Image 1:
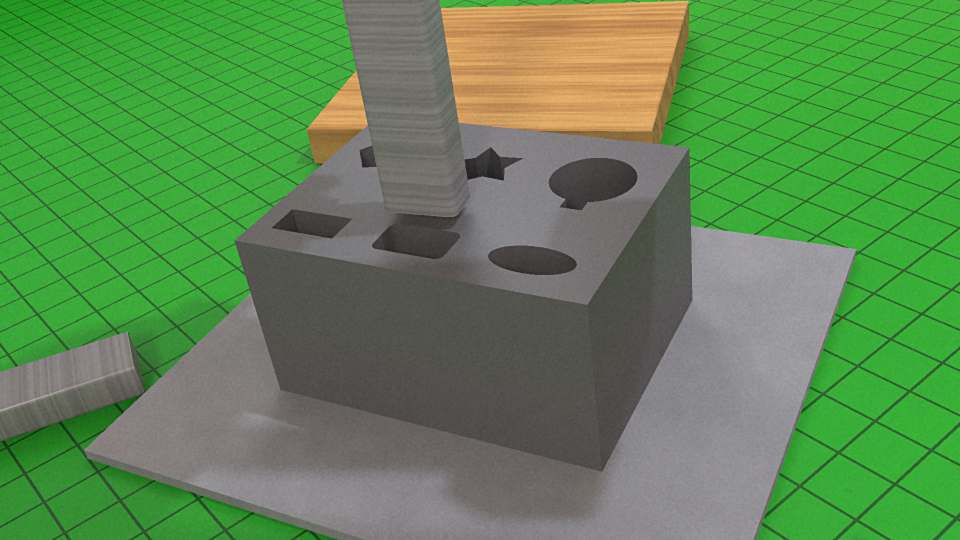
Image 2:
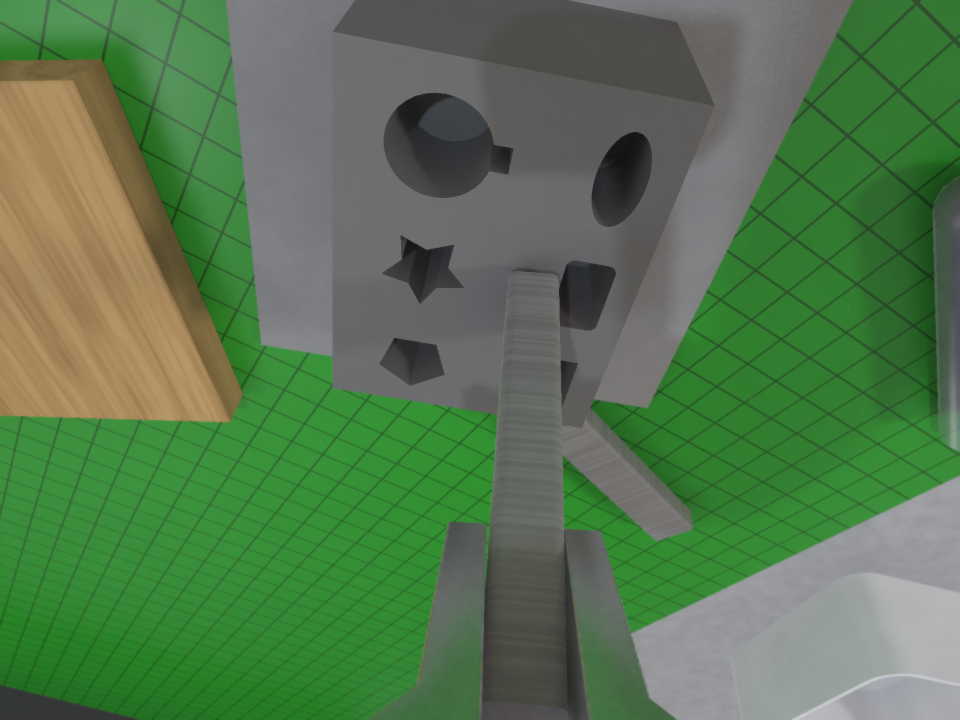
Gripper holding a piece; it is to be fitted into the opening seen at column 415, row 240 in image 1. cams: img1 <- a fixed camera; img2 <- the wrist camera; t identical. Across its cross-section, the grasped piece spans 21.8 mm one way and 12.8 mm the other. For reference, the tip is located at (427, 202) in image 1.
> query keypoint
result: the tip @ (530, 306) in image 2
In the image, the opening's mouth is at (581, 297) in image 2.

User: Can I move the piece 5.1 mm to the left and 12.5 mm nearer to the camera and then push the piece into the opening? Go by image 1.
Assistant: Not yet. Roll the piece 6° clockwise, as seen from its tail end. Then make that move, and slide it straight in.
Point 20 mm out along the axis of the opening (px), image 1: (403, 175)
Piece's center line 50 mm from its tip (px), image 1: (396, 30)
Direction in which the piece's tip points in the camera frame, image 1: [0.13, 0.82, 0.55]
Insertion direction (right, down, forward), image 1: [0.13, 0.82, 0.55]
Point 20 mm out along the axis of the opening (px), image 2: (584, 348)
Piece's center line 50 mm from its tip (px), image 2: (525, 458)
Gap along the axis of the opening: 3.7 mm
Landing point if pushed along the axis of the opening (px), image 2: (530, 297)
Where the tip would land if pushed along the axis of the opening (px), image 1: (429, 214)
